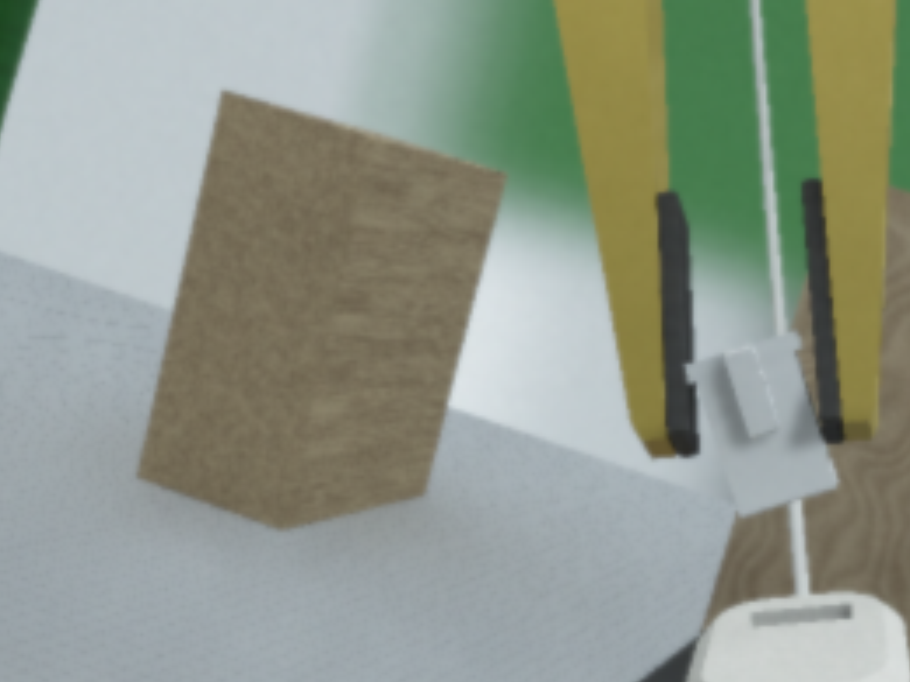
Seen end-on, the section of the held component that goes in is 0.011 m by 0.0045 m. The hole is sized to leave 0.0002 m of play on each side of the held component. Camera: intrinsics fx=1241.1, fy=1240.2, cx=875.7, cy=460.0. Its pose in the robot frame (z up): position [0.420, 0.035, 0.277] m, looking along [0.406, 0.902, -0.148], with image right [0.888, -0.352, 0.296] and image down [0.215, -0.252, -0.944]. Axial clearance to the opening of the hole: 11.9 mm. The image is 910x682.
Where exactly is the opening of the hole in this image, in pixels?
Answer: (800, 615)

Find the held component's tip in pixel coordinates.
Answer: (790, 500)

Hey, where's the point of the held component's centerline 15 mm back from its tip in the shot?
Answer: (748, 370)

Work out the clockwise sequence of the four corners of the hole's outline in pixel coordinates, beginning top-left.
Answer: (750, 612), (852, 603), (852, 618), (747, 628)

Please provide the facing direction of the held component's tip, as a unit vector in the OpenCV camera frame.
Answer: [0.30, 0.95, 0.11]

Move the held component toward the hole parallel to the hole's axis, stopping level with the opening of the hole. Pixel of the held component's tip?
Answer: (800, 602)

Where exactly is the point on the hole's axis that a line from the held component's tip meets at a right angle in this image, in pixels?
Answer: (789, 510)

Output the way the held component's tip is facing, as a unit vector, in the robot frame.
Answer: [0.51, -0.25, -0.82]

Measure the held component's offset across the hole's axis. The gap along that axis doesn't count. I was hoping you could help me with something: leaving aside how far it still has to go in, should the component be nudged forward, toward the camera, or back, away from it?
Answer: forward

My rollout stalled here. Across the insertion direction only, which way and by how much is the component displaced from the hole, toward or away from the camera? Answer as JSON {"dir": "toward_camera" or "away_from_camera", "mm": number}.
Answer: {"dir": "away_from_camera", "mm": 4.0}

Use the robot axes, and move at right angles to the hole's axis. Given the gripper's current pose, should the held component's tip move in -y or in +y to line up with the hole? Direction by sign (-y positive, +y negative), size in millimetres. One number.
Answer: 3.8

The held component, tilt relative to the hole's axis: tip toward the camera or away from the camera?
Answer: toward

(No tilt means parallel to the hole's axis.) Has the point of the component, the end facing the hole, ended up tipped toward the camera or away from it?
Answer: Toward the camera

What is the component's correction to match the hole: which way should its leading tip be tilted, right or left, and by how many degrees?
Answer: Left, 12 degrees

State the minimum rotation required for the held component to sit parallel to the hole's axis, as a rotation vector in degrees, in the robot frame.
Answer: [10, 9, 4]

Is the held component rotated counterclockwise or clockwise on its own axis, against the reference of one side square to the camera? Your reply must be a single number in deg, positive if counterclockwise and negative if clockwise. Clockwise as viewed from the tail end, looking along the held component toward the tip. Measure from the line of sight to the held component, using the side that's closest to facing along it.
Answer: -6
